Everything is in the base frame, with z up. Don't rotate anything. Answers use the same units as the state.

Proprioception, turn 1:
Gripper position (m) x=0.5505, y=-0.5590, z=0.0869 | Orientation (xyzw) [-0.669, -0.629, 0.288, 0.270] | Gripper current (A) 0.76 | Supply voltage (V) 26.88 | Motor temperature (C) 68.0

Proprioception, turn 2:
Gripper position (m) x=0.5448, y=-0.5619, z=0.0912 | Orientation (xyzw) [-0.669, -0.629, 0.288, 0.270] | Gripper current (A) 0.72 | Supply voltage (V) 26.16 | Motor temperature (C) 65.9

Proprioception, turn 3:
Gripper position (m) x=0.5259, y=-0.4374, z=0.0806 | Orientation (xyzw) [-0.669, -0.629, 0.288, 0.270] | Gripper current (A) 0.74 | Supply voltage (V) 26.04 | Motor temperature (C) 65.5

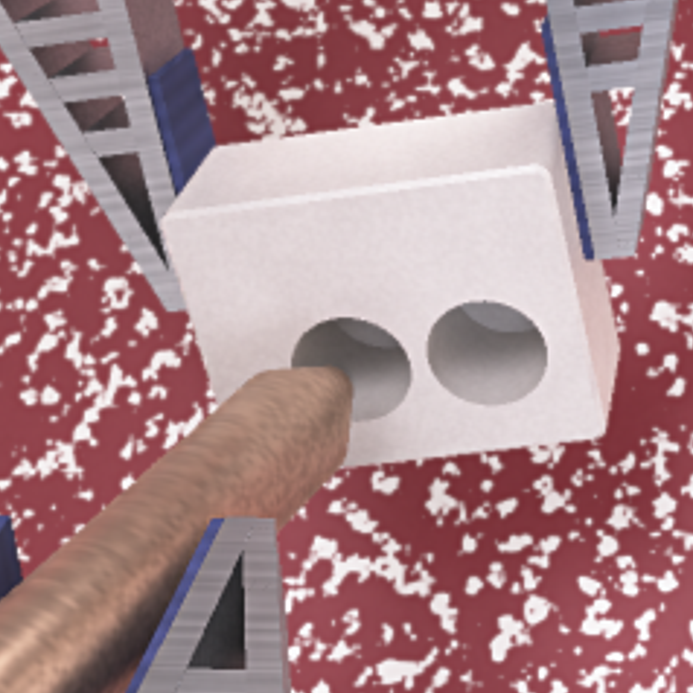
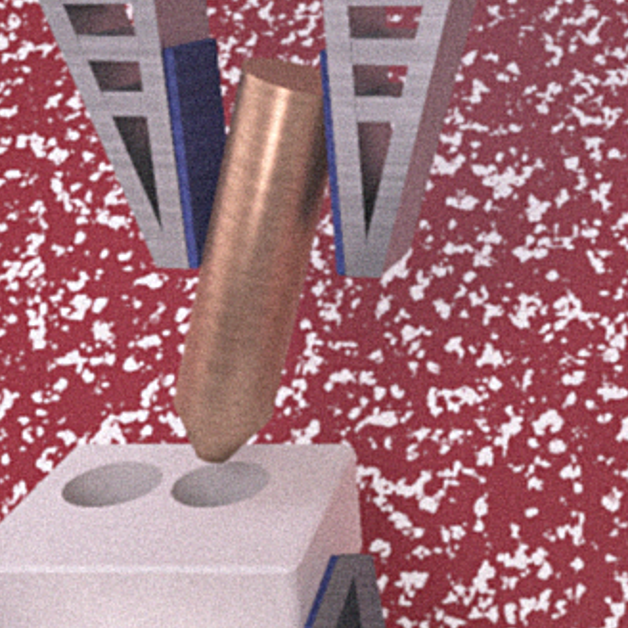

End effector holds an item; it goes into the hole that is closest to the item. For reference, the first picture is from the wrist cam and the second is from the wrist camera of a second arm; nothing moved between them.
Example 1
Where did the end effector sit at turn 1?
x=0.5505, y=-0.5590, z=0.0869

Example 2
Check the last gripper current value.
0.74 A

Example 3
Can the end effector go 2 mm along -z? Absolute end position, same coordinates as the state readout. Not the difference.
x=0.5259, y=-0.4374, z=0.0786
